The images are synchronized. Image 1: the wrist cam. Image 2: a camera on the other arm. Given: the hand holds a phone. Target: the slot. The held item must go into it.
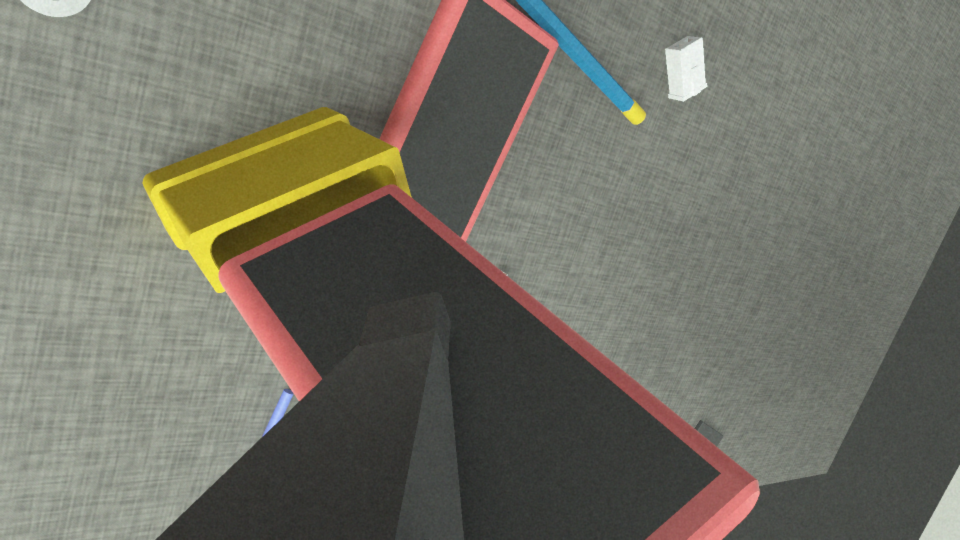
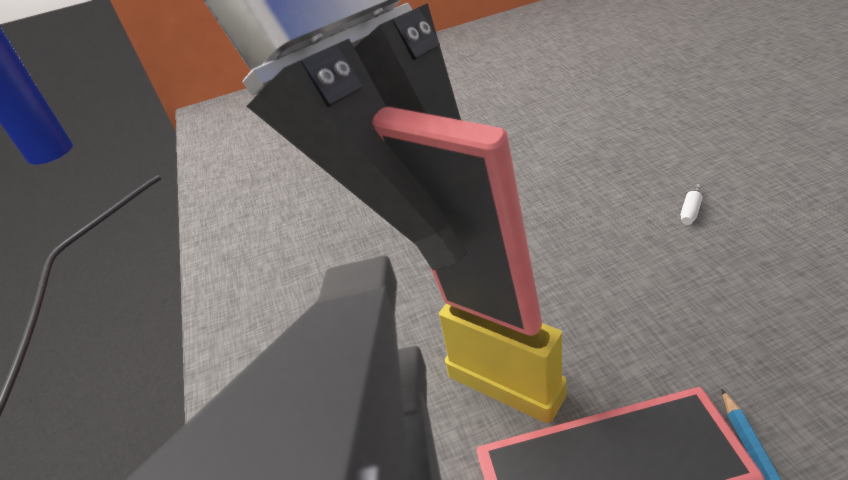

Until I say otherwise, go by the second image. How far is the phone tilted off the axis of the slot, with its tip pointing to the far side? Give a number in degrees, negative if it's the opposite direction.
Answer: 9
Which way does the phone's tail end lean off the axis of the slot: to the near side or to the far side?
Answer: near side
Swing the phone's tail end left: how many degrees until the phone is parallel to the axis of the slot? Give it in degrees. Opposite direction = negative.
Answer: -5
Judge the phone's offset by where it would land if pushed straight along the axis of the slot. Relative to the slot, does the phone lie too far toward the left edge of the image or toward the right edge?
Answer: It lies too far toward the left edge.
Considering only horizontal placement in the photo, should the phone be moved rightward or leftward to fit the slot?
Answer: It should be moved rightward.
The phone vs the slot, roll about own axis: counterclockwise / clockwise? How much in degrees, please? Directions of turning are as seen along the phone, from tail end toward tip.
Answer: counterclockwise, 1 deg
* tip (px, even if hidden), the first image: [314, 234]
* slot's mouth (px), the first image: [310, 217]
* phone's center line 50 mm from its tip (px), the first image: [417, 345]
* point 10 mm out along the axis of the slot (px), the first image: [325, 229]
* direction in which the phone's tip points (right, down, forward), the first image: [-0.59, -0.50, 0.63]
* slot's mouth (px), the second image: [497, 322]
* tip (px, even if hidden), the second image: [490, 311]
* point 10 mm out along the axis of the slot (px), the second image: [496, 308]
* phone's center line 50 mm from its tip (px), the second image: [471, 246]
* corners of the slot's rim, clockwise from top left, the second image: [458, 296], [553, 333], [542, 351], [446, 312]
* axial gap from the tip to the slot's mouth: 7.8 mm
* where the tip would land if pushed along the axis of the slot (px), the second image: [492, 322]
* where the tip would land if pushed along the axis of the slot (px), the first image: [304, 225]
